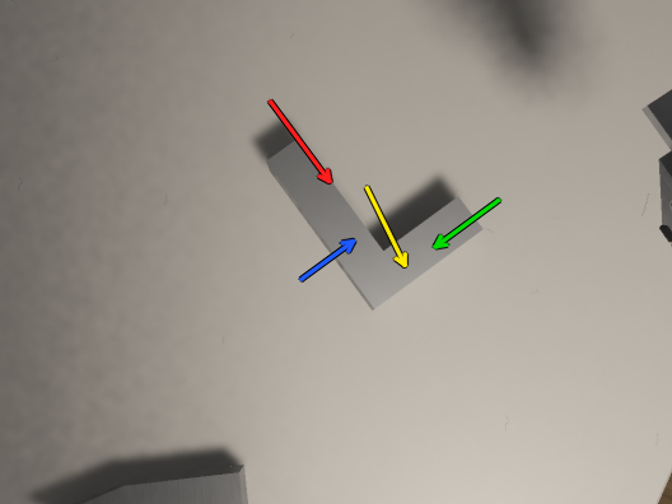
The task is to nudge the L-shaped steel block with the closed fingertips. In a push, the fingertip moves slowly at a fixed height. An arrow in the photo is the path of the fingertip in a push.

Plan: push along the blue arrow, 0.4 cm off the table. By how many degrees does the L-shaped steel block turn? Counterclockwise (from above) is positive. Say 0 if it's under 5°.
0
